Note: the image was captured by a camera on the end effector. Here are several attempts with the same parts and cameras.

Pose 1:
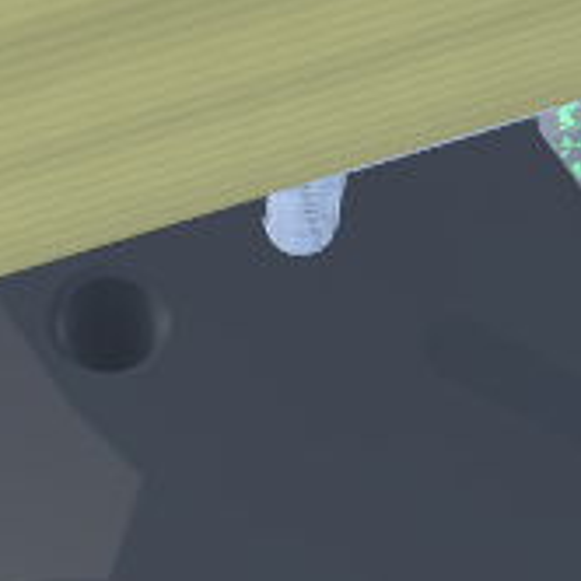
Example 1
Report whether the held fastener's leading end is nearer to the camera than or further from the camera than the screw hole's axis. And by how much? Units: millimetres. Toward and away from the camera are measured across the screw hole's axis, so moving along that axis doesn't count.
further, 3 mm
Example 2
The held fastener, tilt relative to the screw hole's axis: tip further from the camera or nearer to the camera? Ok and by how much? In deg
0.0°
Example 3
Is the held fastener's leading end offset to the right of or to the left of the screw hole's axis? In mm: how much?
right, 8 mm
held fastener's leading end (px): (300, 224)
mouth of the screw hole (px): (108, 320)
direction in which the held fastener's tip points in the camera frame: [0.01, 0.22, 0.97]

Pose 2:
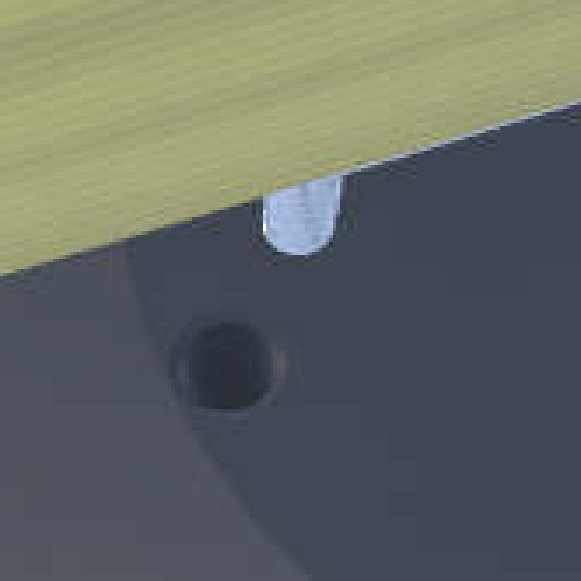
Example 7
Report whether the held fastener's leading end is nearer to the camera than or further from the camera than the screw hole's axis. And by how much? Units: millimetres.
further, 2 mm
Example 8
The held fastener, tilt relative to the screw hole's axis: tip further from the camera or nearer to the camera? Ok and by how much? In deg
further, 3.6°
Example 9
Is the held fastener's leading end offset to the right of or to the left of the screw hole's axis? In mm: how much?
right, 4 mm
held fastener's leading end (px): (297, 224)
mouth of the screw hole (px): (227, 363)
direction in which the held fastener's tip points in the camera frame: [0.00, 0.23, 0.97]

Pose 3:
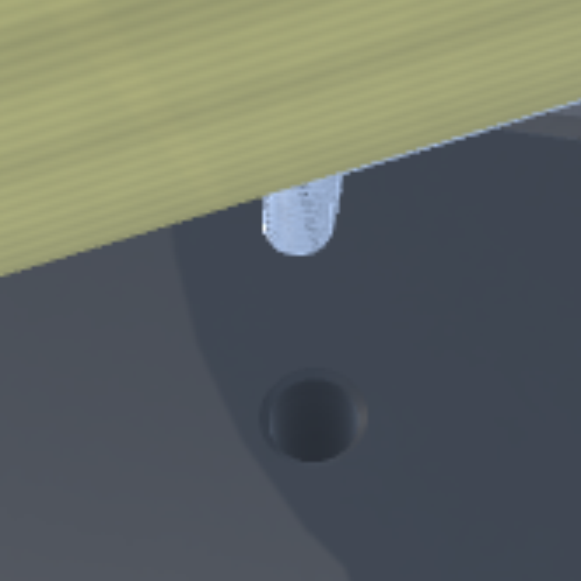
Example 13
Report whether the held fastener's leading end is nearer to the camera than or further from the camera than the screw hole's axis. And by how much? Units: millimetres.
further, 1 mm
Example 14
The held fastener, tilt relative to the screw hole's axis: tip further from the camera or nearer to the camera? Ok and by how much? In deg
further, 2.0°
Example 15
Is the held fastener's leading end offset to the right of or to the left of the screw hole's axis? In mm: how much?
0 mm
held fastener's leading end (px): (297, 224)
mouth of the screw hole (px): (313, 416)
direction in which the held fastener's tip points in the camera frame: [0.00, 0.23, 0.97]

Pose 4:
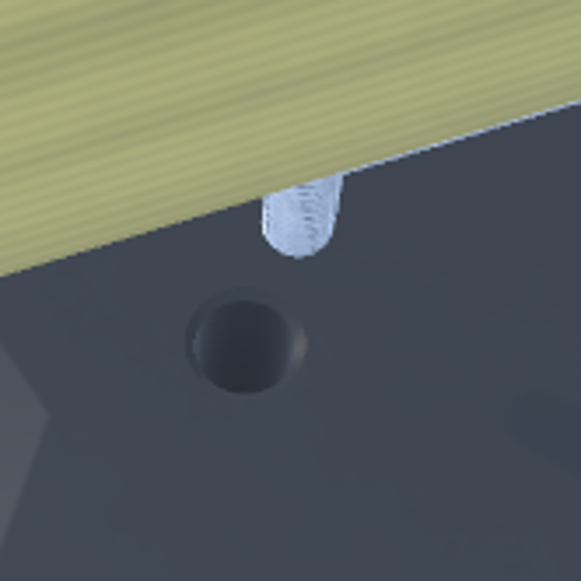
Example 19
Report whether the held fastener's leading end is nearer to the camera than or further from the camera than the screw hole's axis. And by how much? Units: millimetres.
further, 3 mm
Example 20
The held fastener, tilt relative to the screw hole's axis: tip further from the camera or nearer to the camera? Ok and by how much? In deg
nearer, 0.1°
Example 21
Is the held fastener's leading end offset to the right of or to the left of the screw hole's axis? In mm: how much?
right, 2 mm
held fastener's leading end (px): (297, 225)
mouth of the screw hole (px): (245, 343)
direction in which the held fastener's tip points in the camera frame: [0.00, 0.23, 0.97]

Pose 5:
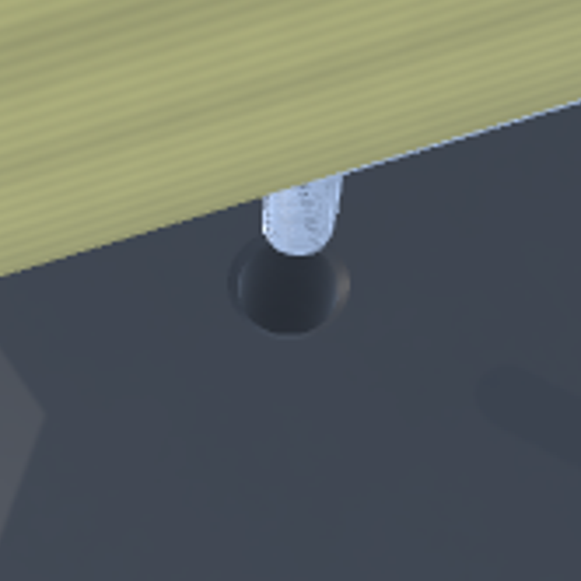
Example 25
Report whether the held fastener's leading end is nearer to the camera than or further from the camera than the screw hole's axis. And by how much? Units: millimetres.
0 mm
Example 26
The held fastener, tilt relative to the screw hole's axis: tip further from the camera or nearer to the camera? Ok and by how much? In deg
0.0°
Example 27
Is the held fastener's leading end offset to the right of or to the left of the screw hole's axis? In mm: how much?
0 mm
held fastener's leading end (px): (297, 224)
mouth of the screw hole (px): (288, 283)
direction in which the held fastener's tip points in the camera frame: [0.00, 0.23, 0.97]

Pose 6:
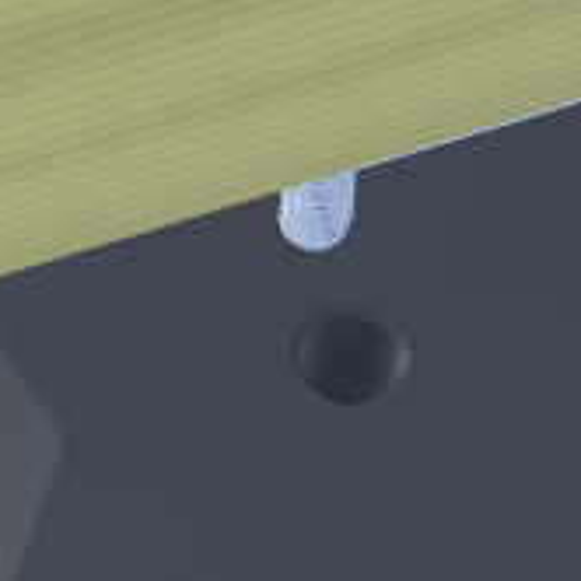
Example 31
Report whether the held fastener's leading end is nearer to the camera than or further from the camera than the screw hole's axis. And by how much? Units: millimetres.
further, 2 mm
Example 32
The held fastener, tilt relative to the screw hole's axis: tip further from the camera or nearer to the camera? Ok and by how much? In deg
further, 1.6°
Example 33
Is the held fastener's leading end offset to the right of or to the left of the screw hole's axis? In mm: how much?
left, 3 mm
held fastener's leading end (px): (314, 218)
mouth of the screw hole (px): (350, 355)
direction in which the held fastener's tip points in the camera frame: [0.05, 0.21, 0.98]

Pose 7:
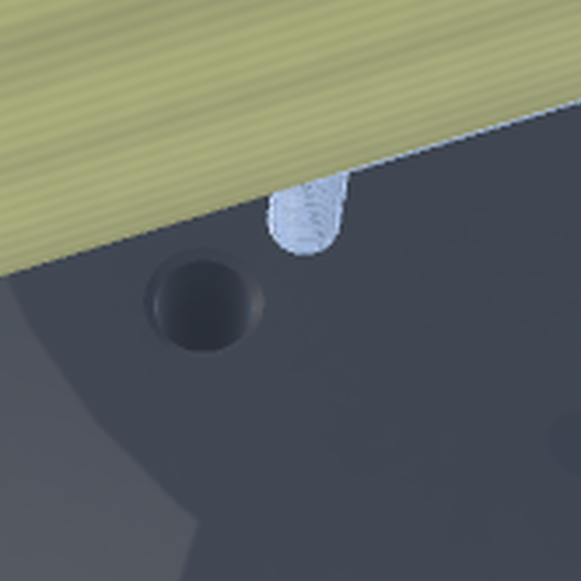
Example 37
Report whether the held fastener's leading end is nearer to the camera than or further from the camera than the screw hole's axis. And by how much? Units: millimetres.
0 mm
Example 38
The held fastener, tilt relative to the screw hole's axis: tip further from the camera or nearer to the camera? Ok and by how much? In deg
0.0°
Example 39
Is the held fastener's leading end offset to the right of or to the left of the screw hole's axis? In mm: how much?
right, 4 mm
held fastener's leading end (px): (303, 223)
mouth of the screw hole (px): (203, 301)
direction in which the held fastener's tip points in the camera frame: [0.02, 0.22, 0.98]

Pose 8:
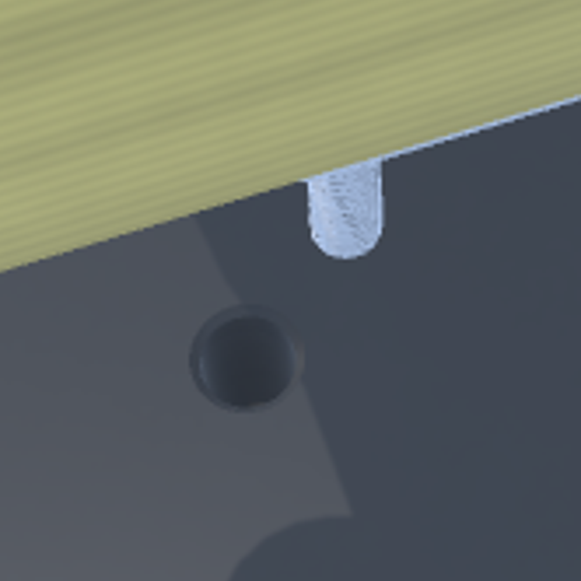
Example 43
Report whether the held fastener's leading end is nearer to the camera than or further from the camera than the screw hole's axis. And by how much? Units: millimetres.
further, 1 mm
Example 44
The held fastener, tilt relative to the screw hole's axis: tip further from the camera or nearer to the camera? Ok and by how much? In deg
nearer, 2.2°
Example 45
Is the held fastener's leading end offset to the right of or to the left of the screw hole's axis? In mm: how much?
right, 5 mm
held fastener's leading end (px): (346, 227)
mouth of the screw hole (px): (247, 358)
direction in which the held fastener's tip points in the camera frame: [0.13, 0.23, 0.97]
